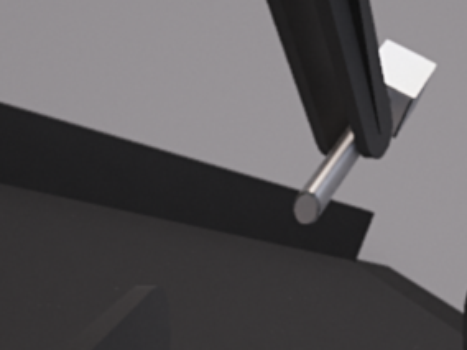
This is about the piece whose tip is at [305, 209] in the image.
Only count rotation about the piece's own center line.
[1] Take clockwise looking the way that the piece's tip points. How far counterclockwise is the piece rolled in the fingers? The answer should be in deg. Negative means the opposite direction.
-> 31.6
